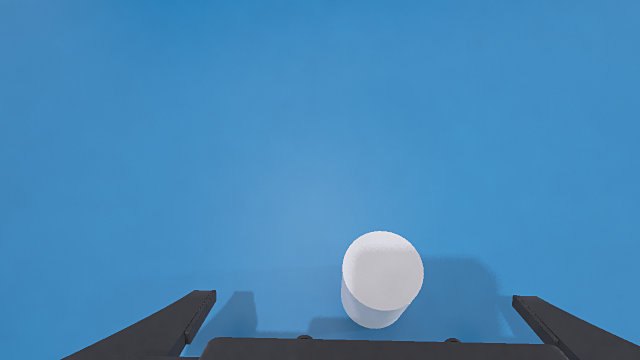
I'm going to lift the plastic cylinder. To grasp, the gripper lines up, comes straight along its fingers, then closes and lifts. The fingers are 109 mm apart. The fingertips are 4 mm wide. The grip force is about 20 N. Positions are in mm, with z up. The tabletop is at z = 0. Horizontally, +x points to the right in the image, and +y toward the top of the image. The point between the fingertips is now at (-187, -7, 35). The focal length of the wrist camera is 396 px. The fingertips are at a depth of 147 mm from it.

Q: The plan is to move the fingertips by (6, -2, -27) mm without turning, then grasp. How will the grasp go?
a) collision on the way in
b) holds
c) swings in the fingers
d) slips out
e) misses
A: d

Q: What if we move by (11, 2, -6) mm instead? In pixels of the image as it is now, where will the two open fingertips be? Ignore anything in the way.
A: (249, 291) and (534, 296)

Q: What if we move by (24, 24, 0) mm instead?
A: (282, 233) and (558, 236)

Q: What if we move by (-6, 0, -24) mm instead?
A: (216, 307) and (474, 312)
